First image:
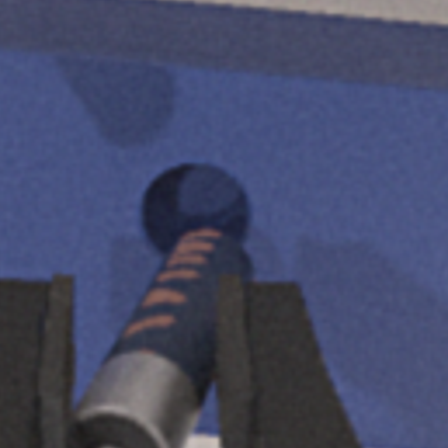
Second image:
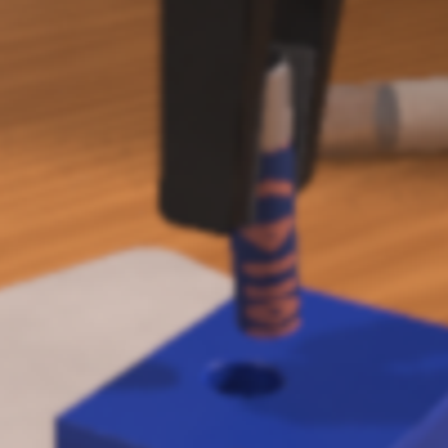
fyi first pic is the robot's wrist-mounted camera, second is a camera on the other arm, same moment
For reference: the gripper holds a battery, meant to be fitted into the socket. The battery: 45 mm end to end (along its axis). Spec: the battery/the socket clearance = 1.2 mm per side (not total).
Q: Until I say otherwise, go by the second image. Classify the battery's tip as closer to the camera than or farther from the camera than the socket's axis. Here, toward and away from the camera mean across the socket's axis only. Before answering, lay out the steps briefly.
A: The second image: leading end at [268, 321], socket at [243, 377]
The first image: leading end at [210, 273], socket at [194, 215]
Let g be the gap along the axis, d the offset away from the second image's camera, and s the offset to the right in the second image
s ≈ 3.4 mm
In the second image it looks 9.2 mm out along the axis: 0.89 g + 0.46 d = 9.2
In the first image it looks 2.2 mm across the axis (right is positive): 0.9 d + 0.44 s = 2.2
Solving: g = 9.9 mm, d = 0.8 mm
=> Farther

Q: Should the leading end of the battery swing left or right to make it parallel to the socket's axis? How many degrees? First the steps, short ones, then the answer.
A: Leading end at [268, 321]
20 mm back along its center line: [260, 211]
If it were straight, that would be at [277, 203]
The difference has a component of 15.7 px left
At about 6.56 px/mm, that's 15.7 / 6.56 = 2.4 mm
Its tail end leans asin(2.4 / 20) = 7° that way, so its leading end points right
=> 7° left

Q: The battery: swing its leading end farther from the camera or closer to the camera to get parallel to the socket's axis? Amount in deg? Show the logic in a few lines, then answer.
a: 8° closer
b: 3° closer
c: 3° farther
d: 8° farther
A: If it were straight, the battery would be seen about 65° from end-on
It's seen about 57° from end-on
Its tail end leans 65 - 57 = 8° closer to the camera, so its leading end points farther from the camera
=> a
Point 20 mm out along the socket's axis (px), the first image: [189, 290]
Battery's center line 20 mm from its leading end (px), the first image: [172, 347]
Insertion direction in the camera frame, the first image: [0.04, -0.46, 0.89]
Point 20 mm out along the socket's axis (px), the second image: [250, 264]
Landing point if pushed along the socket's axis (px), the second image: [264, 376]
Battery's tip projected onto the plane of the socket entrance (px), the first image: [211, 237]
